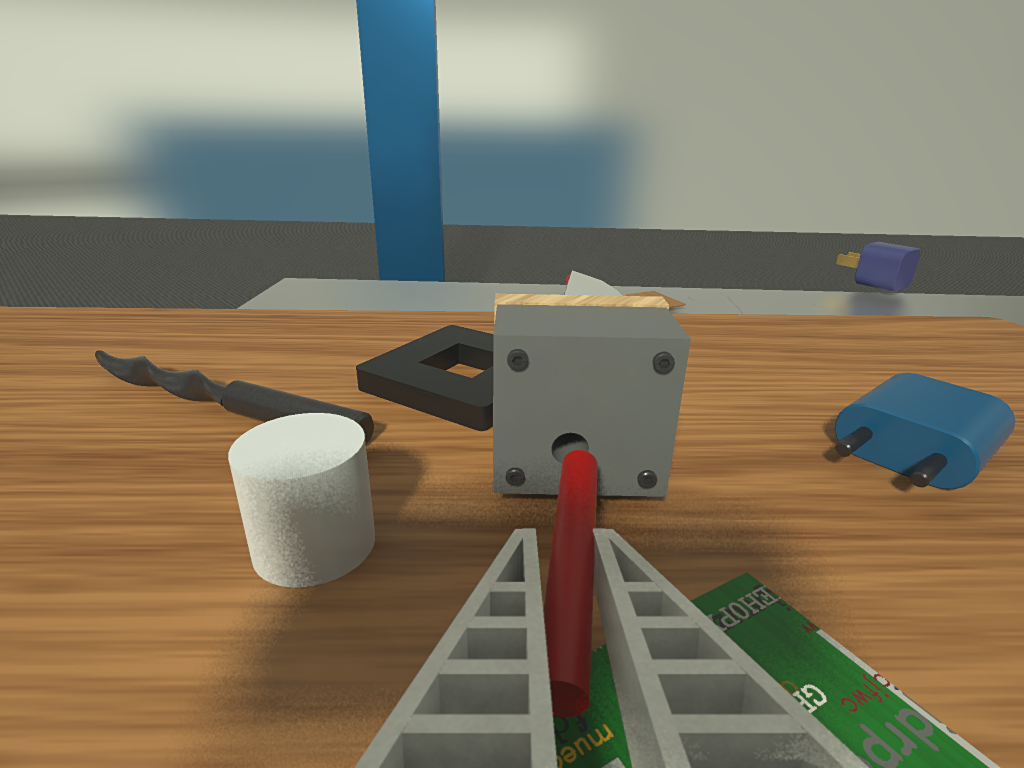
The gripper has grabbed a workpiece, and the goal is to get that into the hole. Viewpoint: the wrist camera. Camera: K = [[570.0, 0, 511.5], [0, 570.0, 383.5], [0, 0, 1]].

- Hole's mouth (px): [570, 448]
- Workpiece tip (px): [579, 464]
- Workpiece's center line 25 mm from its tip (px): [573, 542]
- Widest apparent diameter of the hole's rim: 37 px
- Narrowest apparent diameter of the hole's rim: 32 px
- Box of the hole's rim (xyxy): [551, 432, 588, 464]
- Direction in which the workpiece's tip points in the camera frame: [0.15, -0.46, 0.87]
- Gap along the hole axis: 0.010 m
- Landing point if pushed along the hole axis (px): [575, 441]
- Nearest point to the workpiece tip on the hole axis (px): [573, 471]
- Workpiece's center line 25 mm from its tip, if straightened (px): [592, 538]
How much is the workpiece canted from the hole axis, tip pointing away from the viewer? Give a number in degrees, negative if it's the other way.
-1.4
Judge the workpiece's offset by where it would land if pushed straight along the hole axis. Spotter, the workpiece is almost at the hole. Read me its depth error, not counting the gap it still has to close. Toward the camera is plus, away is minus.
+2 mm
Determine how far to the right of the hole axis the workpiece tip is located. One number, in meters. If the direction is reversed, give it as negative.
+0.002
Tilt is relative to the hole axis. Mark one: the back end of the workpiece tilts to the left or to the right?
left
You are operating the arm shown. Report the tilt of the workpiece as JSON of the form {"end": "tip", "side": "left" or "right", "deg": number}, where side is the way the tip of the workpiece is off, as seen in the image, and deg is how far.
{"end": "tip", "side": "right", "deg": 8.5}
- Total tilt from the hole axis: 8.6°
